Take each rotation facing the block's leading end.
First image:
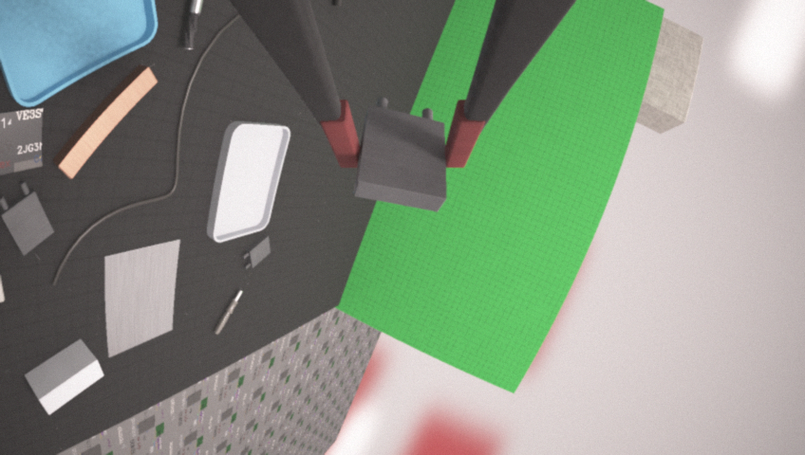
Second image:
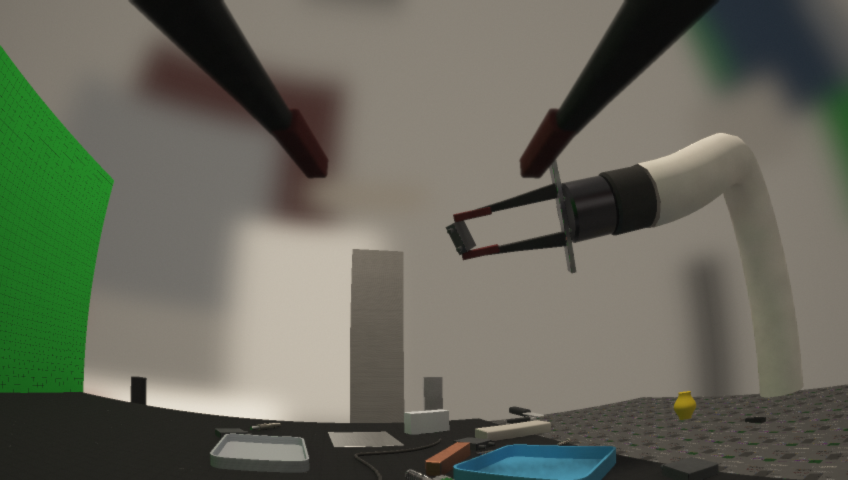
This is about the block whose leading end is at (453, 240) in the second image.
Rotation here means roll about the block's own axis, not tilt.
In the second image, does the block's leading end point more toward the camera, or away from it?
toward
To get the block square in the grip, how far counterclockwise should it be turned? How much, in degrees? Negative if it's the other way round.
-16
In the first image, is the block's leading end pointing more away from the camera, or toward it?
away
